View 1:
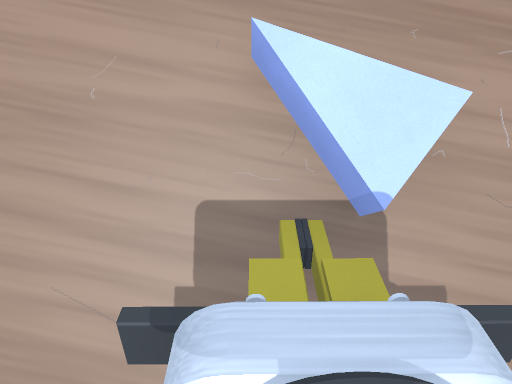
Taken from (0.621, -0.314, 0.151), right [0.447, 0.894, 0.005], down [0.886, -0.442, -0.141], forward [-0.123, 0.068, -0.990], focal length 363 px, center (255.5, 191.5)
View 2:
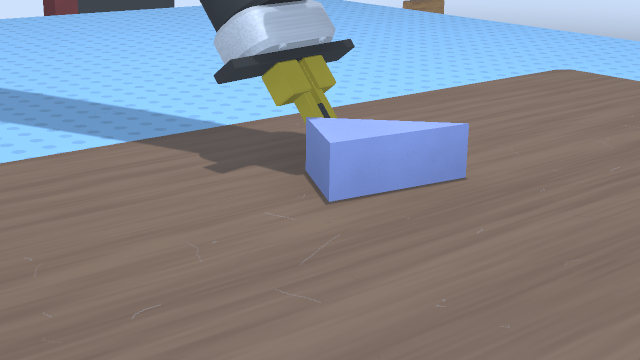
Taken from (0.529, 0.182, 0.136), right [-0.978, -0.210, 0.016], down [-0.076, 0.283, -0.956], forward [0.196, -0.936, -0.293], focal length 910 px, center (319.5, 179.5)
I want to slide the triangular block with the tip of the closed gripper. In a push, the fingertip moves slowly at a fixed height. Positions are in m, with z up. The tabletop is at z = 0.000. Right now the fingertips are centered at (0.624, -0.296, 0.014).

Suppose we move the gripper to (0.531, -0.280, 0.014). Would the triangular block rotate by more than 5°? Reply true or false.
false
